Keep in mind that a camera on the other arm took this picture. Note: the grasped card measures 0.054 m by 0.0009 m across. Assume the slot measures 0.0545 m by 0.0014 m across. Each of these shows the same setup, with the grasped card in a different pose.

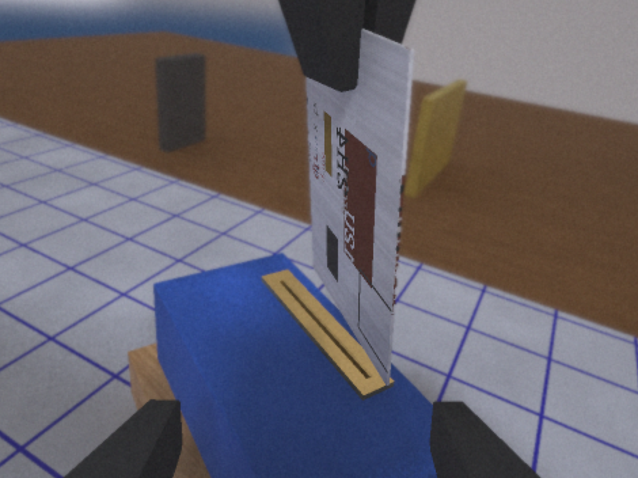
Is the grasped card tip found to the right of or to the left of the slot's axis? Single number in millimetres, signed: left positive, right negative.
-8.2

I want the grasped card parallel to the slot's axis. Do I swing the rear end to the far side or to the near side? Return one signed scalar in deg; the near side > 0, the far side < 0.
-6

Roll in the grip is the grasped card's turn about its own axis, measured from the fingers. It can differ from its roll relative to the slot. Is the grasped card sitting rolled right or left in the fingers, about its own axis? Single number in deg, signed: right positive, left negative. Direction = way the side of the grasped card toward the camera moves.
-11

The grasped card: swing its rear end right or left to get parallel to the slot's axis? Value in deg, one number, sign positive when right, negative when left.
+6

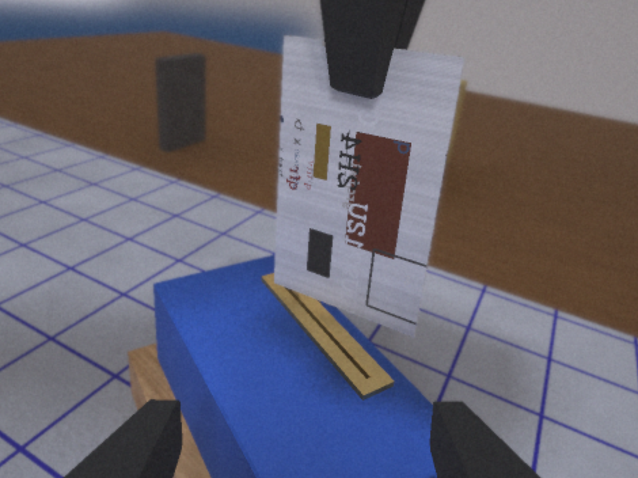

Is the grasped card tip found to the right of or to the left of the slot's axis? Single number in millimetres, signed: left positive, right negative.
-6.1

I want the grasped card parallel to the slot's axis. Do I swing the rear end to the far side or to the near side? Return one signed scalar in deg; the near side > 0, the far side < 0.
+2

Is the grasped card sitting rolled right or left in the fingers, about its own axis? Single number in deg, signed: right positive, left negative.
+1

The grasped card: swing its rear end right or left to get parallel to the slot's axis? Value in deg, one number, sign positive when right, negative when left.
+2

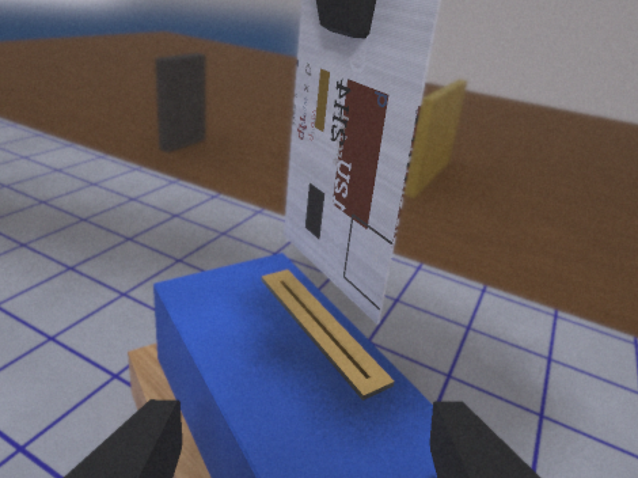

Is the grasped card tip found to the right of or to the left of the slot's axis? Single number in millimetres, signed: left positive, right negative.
0.0

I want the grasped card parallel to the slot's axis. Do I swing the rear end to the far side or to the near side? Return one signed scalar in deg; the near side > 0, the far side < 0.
0

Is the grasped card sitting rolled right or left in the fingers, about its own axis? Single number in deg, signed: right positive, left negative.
0

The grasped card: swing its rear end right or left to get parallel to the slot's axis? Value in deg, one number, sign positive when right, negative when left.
0

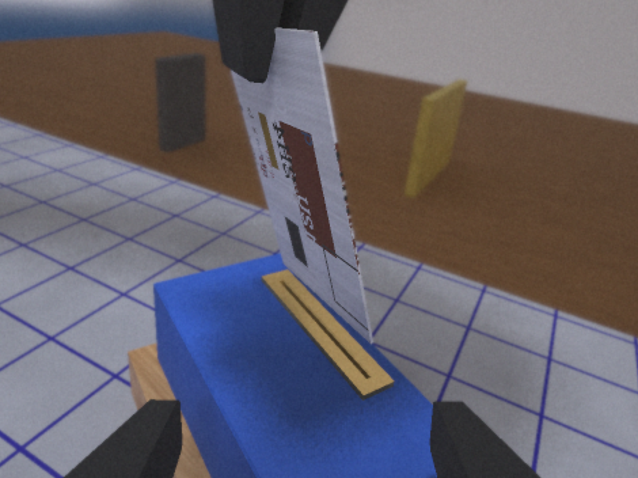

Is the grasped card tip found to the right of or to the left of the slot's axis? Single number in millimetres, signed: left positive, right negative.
0.0

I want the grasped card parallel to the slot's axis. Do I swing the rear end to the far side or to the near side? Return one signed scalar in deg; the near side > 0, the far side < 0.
-5

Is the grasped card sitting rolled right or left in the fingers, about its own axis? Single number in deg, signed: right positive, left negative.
-2

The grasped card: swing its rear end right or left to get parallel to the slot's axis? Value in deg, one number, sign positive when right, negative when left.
+16

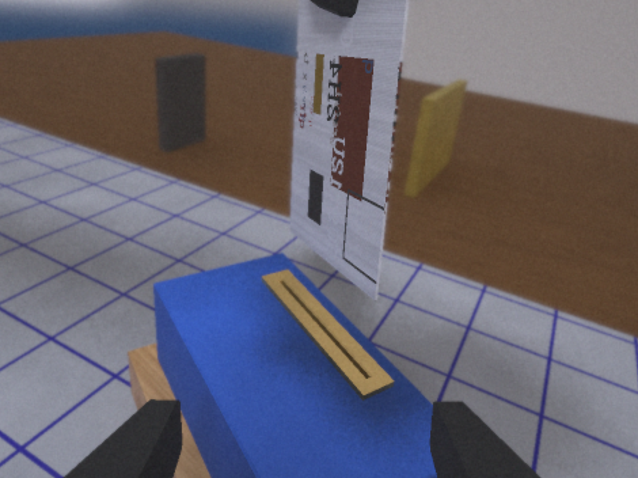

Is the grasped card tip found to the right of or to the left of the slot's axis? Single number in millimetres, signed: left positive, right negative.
0.0

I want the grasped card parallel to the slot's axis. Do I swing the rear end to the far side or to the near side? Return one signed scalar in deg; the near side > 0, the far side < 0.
+7

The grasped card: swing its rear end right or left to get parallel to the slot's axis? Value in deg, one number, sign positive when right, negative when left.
+3

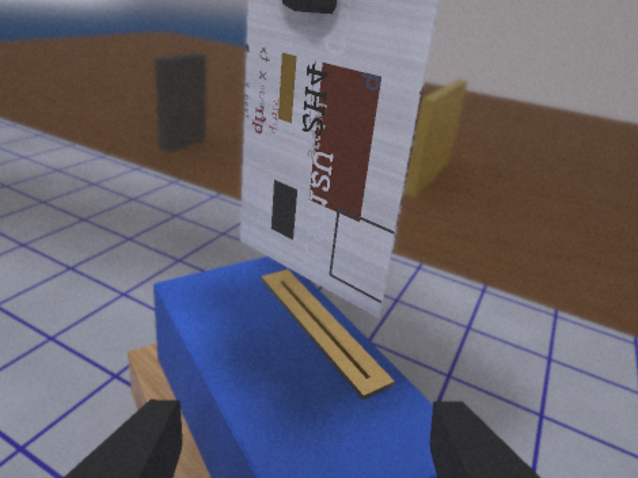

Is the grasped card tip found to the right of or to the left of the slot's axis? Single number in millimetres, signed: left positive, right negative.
+6.7

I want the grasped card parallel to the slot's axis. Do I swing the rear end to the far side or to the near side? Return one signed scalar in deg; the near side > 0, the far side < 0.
0

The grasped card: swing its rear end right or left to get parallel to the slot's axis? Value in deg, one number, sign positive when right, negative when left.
0
